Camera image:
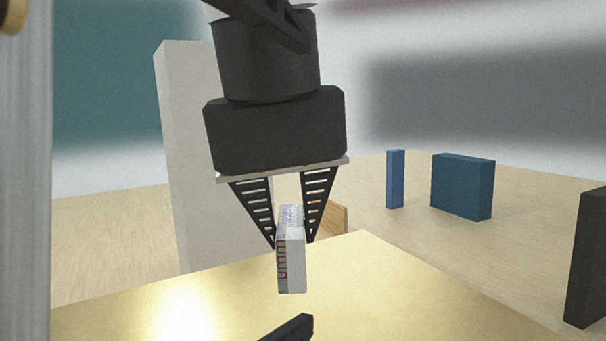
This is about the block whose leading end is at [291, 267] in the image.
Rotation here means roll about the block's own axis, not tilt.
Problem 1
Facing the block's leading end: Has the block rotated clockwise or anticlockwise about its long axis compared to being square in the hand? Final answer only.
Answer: Clockwise
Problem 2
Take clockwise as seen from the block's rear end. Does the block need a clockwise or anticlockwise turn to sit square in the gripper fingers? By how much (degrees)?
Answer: 5 degrees clockwise
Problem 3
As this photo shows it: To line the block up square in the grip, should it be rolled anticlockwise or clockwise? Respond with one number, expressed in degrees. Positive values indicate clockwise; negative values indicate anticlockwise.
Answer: -5
